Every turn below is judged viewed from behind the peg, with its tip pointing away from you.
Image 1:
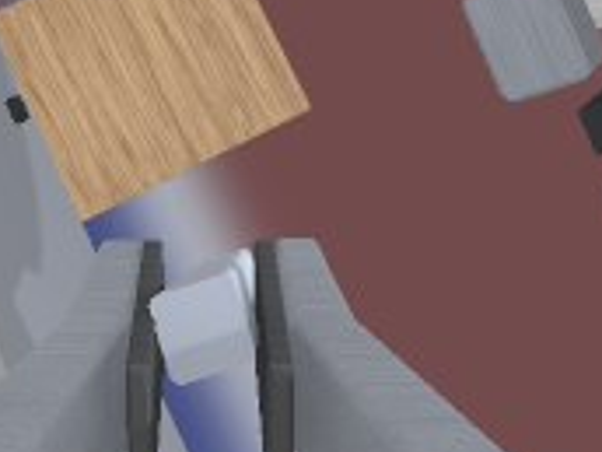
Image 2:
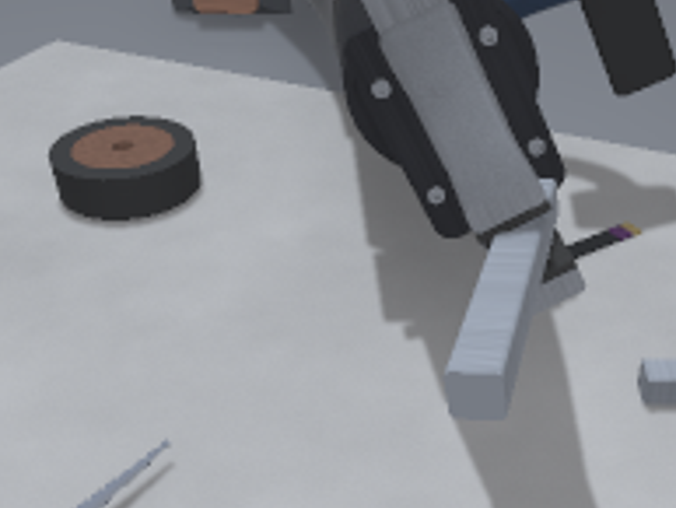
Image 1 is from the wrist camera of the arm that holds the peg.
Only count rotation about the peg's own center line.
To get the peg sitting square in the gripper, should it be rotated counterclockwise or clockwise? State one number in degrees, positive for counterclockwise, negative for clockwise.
-17.6
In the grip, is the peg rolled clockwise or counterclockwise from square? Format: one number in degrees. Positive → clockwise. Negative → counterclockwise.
-17.6
